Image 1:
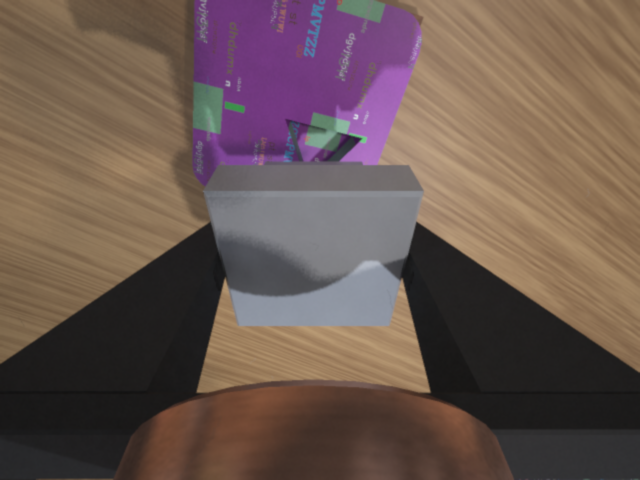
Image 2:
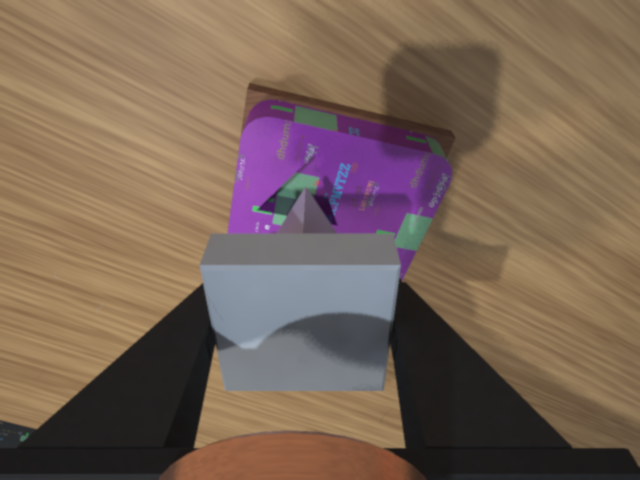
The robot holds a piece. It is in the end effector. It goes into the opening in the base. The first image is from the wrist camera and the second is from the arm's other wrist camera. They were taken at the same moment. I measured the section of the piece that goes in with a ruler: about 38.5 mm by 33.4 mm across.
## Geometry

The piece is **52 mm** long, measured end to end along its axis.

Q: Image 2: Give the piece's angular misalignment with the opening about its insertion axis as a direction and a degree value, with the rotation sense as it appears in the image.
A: anticlockwise 14 deg

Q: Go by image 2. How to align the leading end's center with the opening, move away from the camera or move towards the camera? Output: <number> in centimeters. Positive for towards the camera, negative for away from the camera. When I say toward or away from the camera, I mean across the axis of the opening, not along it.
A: -0.4

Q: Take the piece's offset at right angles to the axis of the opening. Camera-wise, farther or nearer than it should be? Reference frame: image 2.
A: Nearer
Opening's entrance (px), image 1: (319, 151)
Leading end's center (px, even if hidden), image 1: (313, 185)
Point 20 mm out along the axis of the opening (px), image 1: (319, 165)
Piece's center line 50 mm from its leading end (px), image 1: (313, 267)
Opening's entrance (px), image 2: (302, 198)
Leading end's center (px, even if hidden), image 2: (306, 236)
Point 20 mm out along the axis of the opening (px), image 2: (301, 224)
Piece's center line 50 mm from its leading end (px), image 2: (302, 331)
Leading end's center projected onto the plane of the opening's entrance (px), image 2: (308, 191)
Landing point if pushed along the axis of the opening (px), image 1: (313, 158)
